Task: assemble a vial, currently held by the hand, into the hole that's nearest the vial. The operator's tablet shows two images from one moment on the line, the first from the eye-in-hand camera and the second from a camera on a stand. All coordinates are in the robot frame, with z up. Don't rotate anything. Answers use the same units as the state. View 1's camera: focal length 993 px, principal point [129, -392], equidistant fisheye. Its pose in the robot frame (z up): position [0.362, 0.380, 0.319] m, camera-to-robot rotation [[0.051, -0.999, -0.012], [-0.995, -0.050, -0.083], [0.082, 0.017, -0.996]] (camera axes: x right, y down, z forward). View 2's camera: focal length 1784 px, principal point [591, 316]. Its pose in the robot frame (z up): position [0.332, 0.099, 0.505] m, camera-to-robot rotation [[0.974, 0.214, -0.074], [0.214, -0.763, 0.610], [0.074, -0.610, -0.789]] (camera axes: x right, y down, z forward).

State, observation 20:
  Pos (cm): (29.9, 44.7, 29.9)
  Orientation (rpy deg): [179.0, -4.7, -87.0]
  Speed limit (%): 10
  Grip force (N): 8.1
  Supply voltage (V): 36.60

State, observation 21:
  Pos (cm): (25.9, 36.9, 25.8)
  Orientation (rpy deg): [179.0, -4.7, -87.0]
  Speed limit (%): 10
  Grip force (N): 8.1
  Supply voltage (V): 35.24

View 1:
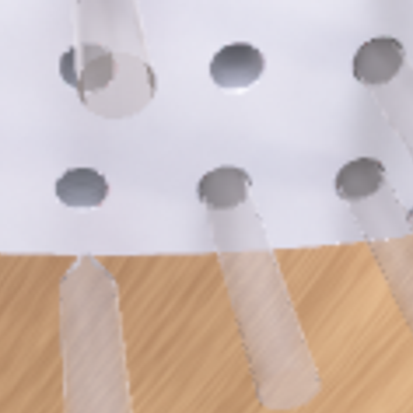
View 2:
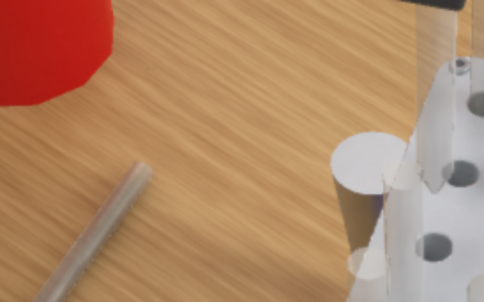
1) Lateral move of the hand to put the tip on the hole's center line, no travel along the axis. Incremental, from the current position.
(0.0, 0.0, 0.0)
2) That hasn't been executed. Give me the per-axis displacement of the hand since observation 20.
(-4.0, -7.8, -4.1)
